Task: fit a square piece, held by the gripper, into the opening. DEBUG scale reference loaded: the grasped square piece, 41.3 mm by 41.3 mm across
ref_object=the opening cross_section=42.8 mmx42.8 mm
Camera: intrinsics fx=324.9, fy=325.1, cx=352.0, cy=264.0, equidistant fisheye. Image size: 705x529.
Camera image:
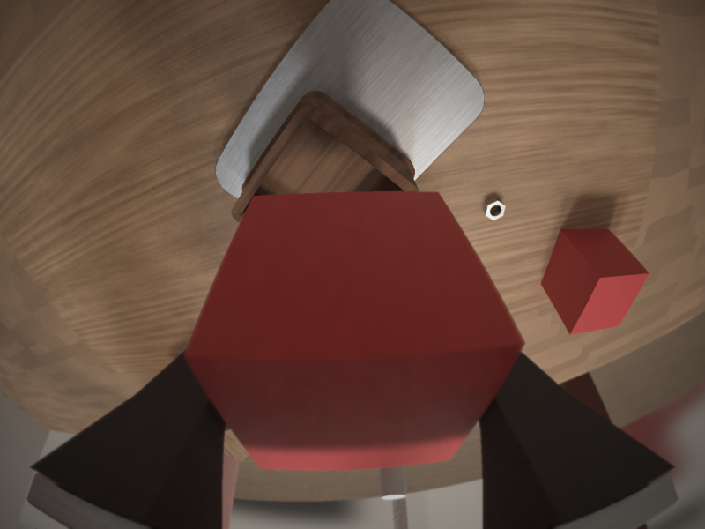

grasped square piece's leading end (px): (347,267)
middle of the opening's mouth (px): (321,203)
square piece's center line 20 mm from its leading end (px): (350,326)
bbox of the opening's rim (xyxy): [241, 118, 408, 270]
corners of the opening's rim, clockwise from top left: (307,118), (408,195), (334,270), (241,213)
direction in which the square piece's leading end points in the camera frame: [-0.05, -0.60, 0.80]
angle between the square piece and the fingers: 2.9°
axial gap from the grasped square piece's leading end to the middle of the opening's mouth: 37.0 mm
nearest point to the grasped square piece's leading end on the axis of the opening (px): (311,269)
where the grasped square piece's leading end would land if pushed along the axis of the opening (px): (348,201)

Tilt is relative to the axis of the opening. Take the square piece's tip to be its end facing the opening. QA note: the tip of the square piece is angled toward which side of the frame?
Left

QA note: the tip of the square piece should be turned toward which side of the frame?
Right

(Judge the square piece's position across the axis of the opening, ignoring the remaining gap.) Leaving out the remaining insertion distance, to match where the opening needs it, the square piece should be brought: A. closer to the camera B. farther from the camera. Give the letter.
B

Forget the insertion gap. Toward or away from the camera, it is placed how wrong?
Too much toward the camera

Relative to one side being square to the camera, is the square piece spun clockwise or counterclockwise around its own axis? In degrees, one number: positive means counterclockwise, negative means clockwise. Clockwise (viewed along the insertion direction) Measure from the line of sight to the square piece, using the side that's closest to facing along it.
-1.9

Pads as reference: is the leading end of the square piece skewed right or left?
left
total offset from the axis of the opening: 9.2 mm
